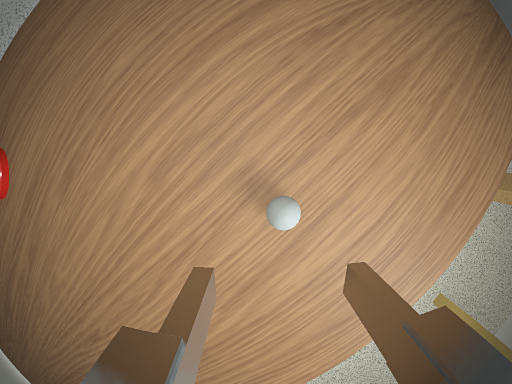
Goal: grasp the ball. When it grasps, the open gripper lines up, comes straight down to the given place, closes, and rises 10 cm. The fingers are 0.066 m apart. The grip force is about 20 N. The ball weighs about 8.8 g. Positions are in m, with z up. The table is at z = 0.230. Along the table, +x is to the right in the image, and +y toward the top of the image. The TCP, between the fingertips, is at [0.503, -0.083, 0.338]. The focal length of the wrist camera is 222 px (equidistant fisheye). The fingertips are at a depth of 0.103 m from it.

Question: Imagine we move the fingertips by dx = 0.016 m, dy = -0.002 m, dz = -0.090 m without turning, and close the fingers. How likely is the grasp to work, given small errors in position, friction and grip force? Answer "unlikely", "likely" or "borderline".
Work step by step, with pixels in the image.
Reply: Open fingertips: [250, 232] and [323, 230]
Their height above the table: 0.018 m
Way in: clear.
The fingers overlap it by 0.010 m from their tips.
They meet a corner or a slope.
That's too steep for friction to hold.
Answer: unlikely
